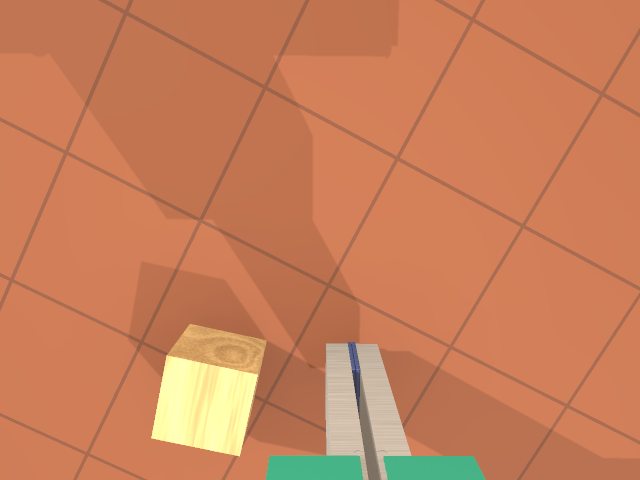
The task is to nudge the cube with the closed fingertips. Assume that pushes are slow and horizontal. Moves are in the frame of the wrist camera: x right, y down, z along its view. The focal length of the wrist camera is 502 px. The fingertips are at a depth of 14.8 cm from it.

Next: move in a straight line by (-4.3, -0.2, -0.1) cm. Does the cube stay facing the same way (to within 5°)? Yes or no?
No

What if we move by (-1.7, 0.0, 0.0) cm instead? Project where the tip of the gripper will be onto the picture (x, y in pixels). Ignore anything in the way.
(293, 372)

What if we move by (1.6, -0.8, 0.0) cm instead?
(404, 345)
